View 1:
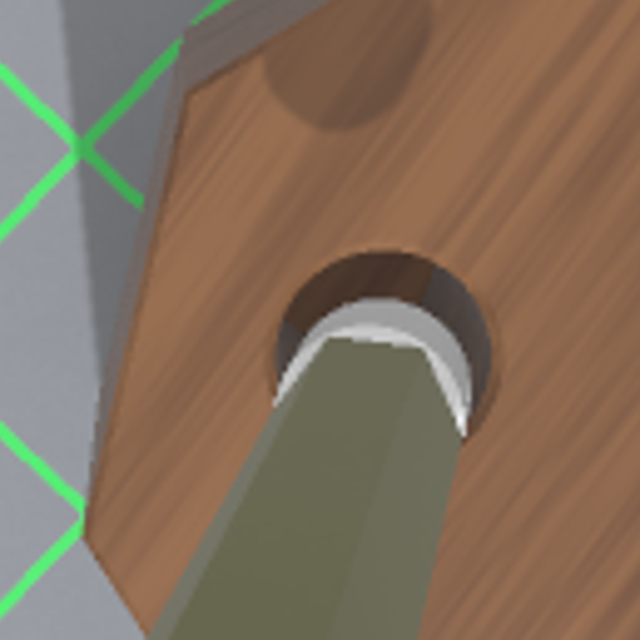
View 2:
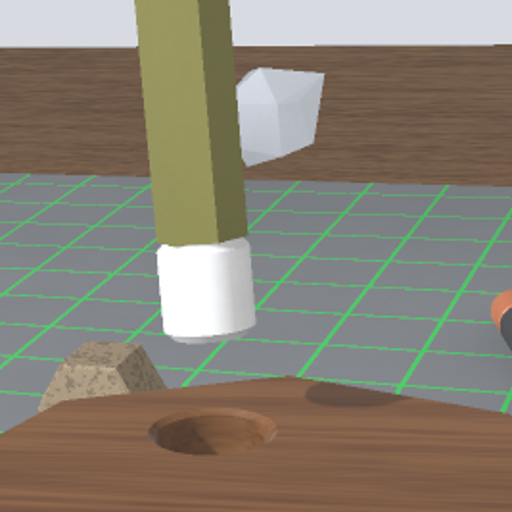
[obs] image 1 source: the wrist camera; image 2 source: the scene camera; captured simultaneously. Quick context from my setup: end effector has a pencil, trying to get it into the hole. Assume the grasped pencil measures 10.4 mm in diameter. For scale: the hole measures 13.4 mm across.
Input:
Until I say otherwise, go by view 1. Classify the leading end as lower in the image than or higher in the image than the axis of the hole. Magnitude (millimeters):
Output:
1 mm higher

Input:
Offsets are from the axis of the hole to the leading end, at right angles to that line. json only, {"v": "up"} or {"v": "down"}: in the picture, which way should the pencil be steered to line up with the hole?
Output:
{"v": "down"}

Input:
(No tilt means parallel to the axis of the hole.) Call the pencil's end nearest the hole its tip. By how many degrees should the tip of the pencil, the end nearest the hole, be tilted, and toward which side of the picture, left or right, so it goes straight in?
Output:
8° to the left

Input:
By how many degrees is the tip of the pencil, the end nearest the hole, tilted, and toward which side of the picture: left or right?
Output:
8° to the right

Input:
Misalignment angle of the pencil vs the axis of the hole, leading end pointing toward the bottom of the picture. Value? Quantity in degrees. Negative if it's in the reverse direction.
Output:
1
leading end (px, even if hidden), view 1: [381, 384]
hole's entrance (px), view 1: [384, 359]
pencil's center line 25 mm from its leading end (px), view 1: [346, 478]
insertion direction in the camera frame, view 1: [0.00, -0.12, 0.99]
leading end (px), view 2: [210, 335]
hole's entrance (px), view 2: [212, 430]
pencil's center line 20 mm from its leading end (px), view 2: [195, 159]
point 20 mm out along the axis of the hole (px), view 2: [206, 263]
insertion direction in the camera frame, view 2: [0.08, 0.94, 0.34]
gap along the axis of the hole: 11 mm
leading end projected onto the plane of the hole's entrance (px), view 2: [213, 427]
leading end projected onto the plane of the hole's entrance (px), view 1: [369, 349]
